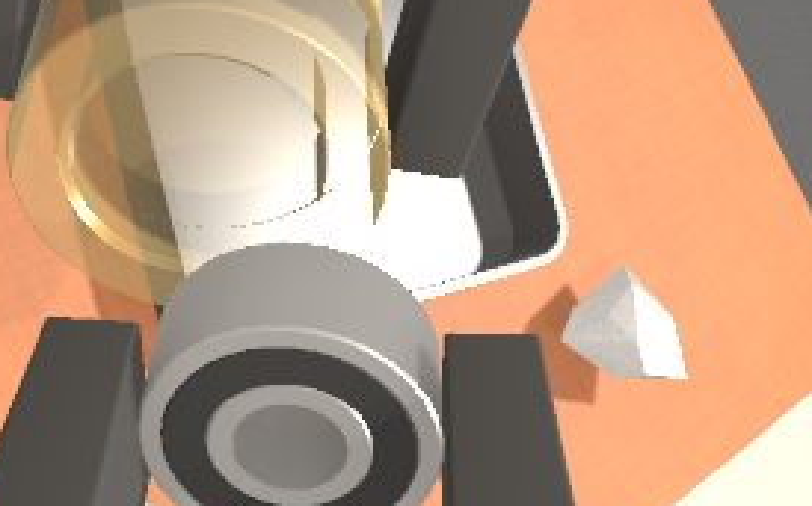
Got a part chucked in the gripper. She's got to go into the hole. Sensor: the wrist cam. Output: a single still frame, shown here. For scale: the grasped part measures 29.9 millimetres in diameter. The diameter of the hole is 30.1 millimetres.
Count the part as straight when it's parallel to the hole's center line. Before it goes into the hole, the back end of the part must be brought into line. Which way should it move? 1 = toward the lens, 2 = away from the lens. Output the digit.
2
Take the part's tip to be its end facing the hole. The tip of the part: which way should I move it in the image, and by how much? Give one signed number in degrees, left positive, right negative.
4°
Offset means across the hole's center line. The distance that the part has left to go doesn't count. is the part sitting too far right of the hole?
yes
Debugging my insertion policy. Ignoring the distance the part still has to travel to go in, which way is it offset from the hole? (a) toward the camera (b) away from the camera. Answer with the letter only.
b
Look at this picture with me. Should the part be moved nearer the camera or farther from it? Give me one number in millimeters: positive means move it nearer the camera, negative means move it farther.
+5 mm
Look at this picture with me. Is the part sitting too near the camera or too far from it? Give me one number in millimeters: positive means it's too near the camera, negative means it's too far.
-5 mm
